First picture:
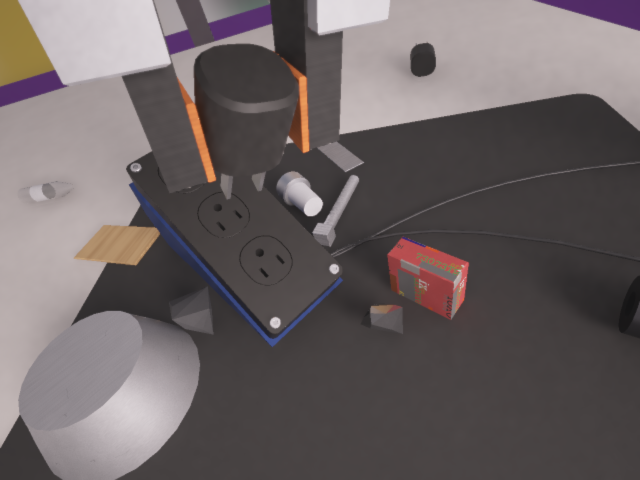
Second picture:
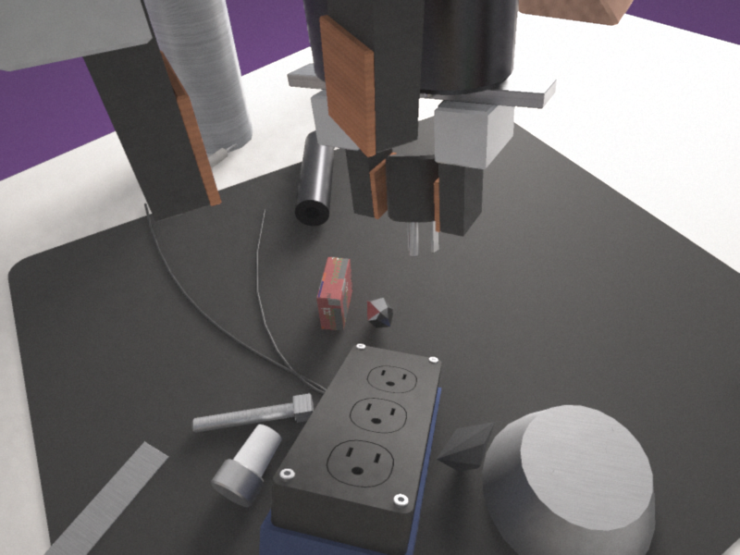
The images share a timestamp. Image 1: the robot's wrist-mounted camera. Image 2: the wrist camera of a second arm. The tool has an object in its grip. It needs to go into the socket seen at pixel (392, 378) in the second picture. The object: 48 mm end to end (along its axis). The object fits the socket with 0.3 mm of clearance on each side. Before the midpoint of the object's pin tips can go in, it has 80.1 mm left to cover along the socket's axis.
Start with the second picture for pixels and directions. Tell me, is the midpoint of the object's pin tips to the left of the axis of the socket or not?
No

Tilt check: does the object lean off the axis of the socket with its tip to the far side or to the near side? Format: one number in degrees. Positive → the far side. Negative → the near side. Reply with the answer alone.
0

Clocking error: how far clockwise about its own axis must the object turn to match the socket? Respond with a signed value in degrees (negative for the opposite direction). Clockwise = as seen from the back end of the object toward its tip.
-18

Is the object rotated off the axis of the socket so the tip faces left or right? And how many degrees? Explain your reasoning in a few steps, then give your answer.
Tip at [419, 253]
30 mm back along its center line: [417, 193]
If it were straight, that would be at [427, 193]
The difference has a component of 9.6 px left
At about 2.07 px/mm, that's 9.6 / 2.07 = 4.6 mm
Its back end leans asin(4.6 / 30) = 9° that way, so its tip points right
Answer: Right, 9 degrees

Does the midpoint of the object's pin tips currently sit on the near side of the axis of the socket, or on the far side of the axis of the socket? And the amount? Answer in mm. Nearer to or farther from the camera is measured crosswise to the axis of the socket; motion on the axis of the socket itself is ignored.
Near side, 14.3 mm

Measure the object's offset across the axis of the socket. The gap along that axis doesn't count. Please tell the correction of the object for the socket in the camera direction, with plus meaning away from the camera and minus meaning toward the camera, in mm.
+14.3 mm

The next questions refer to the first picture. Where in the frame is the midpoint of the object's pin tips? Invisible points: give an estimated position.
[236, 178]

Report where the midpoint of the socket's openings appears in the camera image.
[266, 259]

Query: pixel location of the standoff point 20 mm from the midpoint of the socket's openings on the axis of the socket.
[267, 247]

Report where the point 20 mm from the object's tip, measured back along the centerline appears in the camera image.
[240, 142]

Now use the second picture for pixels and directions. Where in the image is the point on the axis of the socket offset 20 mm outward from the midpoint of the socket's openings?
[396, 347]

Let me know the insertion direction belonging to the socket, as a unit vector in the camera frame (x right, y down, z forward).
[-0.10, 0.94, 0.31]

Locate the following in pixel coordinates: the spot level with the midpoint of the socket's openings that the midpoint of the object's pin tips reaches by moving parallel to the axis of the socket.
[400, 392]

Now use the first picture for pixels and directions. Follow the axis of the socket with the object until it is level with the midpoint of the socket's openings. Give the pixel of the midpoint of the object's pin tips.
[241, 250]

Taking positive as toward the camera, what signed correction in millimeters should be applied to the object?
+5.4 mm

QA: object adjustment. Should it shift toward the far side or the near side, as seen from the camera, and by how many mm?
Near side, 5.4 mm
